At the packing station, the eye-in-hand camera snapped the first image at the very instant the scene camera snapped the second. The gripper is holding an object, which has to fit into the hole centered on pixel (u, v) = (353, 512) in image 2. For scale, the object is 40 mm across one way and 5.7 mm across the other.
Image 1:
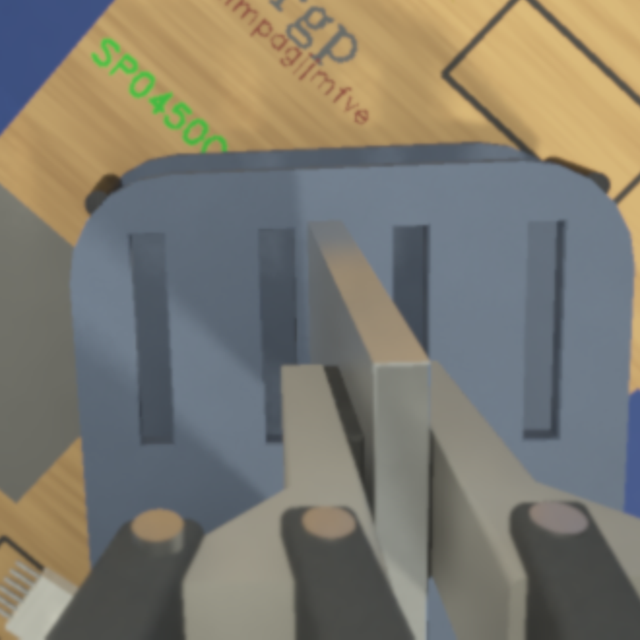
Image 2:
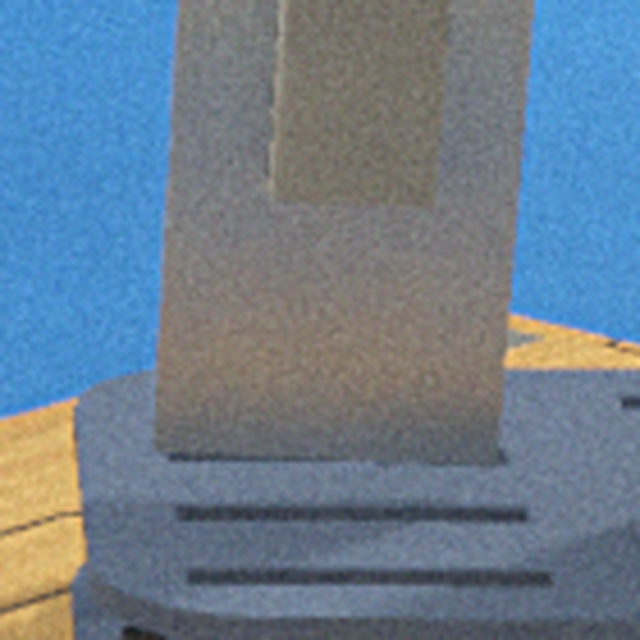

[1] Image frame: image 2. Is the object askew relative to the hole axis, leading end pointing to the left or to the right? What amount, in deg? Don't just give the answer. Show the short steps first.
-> Leading end at [323, 454]
20 mm back along its center line: [335, 287]
If it were straight, that would be at [328, 287]
The difference has a component of 6.4 px to the right
At about 8.72 px/mm, that's 6.4 / 8.72 = 0.7 mm
Its rear end leans asin(0.7 / 20) = 2° that way, so its leading end points to the left
=> Left, 2°
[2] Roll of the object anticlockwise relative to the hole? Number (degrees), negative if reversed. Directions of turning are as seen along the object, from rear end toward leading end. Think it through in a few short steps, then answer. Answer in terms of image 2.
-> Across its leading end, its midline runs from [151, 446] to [494, 461]
Matched to the hole, that would run from [151, 446] to [494, 461]
So it's rolled about 0°
=> 0
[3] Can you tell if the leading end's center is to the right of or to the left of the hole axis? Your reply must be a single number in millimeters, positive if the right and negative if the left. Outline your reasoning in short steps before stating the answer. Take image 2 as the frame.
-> Leading end at [323, 454], hole at [353, 512]
Gap along the axis ≈ 4.7 mm
Pushed straight in, it lands at [322, 492]
Its miss has a component of 31.9 px to the left
Scale that way ≈ 8.65 px/mm
Offset = 31.9 / 8.65 = 3.7 mm
=> -3.7
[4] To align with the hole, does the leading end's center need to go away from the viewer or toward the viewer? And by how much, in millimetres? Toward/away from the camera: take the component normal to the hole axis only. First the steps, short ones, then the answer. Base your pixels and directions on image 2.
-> Image 2: leading end at [323, 454], hole at [353, 512]
Image 1: leading end at [325, 331], hole at [279, 339]
Let g be the gap along the axis, d the offset away from image 2's camera, and s the offset to the right in image 2
s ≈ -3.7 mm
In image 2 it looks 6.7 mm out along the axis: 0.95 g + 0.3 d = 6.7
In image 1 it looks 8.1 mm across the axis (right is positive): 0.97 d - 0.26 s = 8.1
Solving: g = 4.7 mm, d = 7.4 mm
=> Toward, 7.4 mm
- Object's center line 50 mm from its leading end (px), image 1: [388, 501]
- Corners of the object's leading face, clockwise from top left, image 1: [307, 221], [341, 219], [343, 436], [311, 436]
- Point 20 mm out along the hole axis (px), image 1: [289, 385]
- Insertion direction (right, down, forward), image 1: [0.06, -0.17, 0.98]
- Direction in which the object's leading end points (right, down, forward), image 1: [0.05, -0.21, 0.98]
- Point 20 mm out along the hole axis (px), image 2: [359, 344]
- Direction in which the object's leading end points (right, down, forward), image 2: [-0.07, 0.95, 0.31]
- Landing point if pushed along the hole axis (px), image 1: [322, 322]
